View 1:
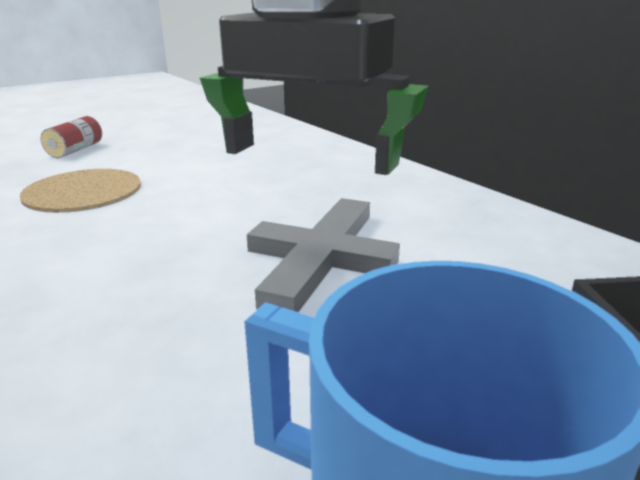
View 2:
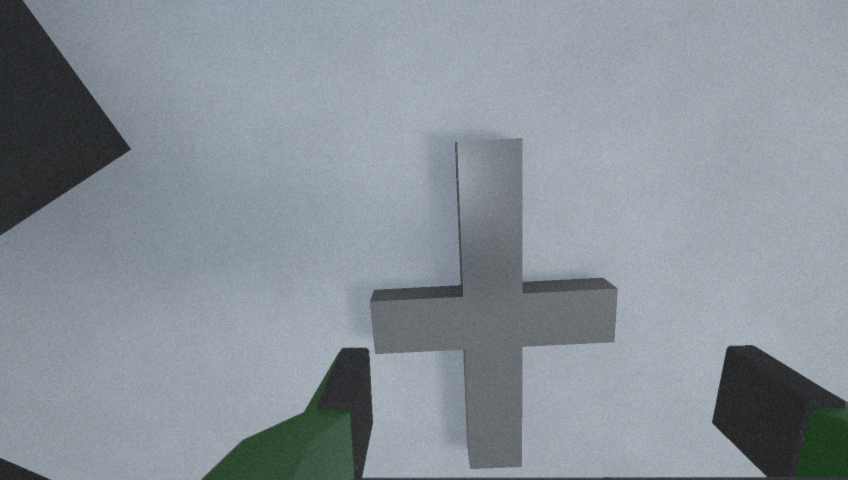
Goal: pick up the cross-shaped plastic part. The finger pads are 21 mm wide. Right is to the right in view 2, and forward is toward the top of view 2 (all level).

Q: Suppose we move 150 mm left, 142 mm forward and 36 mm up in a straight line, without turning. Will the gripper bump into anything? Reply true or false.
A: false
